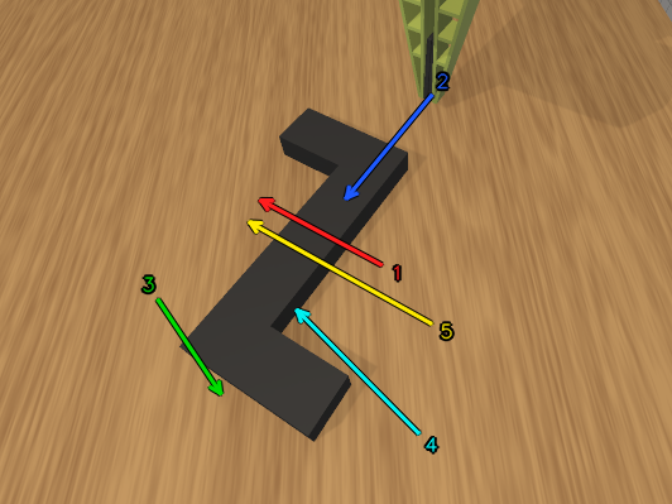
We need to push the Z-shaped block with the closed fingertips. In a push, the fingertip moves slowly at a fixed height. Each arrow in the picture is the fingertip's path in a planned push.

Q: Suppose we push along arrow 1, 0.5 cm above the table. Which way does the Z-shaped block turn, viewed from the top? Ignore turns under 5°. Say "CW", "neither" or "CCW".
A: CCW

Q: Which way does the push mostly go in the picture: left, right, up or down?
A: left
